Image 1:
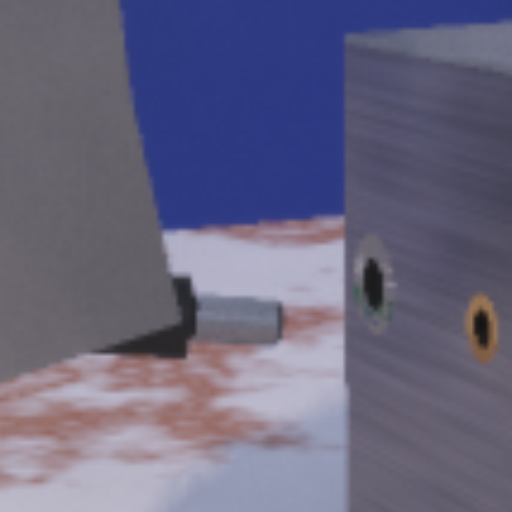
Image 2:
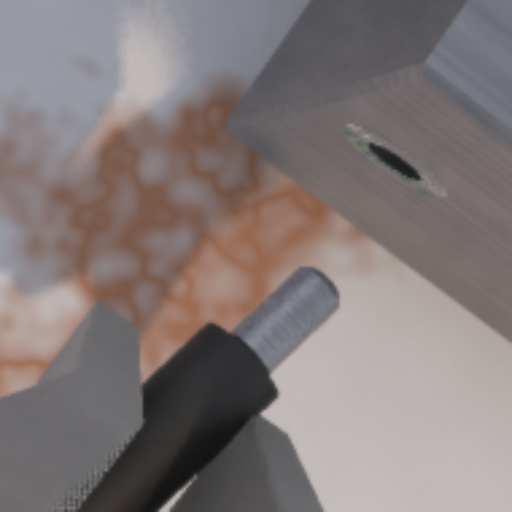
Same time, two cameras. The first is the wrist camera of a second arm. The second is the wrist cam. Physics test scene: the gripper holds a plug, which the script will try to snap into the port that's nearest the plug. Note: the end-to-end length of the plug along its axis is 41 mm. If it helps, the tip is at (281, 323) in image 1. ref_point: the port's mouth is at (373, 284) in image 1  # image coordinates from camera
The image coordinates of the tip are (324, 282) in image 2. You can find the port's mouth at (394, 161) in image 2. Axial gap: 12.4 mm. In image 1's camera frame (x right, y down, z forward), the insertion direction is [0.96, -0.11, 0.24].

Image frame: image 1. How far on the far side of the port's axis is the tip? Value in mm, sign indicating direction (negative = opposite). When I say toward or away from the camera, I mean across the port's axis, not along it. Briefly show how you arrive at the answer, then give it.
Image 1: tip at (281, 323), port at (373, 284)
Image 2: tip at (324, 282), port at (394, 161)
Let g be the gap along the axis, d the offset away from image 1's camera, and s the offset downward in image 1
s ≈ 3.5 mm
In image 1 it looks 10.9 mm out along the axis: 0.92 g + 0.39 d = 10.9
In image 2 it looks 1.2 mm across the axis (right is positive): -1.0 d - 0.03 s = 1.2
Solving: g = 12.4 mm, d = -1.3 mm
So: -1.3
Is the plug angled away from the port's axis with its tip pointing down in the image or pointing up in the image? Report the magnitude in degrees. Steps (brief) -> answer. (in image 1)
Tip at (281, 323)
10 mm back along its center line: (195, 317)
If it were straight, that would be at (199, 331)
The difference has a component of 13.9 px up in the image
At about 8.71 px/mm, that's 13.9 / 8.71 = 1.6 mm
Its tail end leans asin(1.6 / 10) = 9° that way, so its tip points down in the image
So: 9° down
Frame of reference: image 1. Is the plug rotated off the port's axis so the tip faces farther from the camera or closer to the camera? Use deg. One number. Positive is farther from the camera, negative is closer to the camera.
-12
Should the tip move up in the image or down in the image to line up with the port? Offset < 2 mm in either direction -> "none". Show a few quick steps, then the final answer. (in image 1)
Tip at (281, 323), port at (373, 284)
Gap along the axis ≈ 12.4 mm
Pushed straight in, it lands at (380, 313)
Its miss has a component of 29.6 px down in the image
Scale that way ≈ 8.56 px/mm
Offset = 29.6 / 8.56 = 3.5 mm
So: up
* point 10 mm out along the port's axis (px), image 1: (294, 292)
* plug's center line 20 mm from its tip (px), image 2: (173, 425)
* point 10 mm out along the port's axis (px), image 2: (332, 250)
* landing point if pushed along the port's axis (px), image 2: (400, 175)
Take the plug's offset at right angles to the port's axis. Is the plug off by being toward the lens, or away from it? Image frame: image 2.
Away from the lens, 3.5 mm.
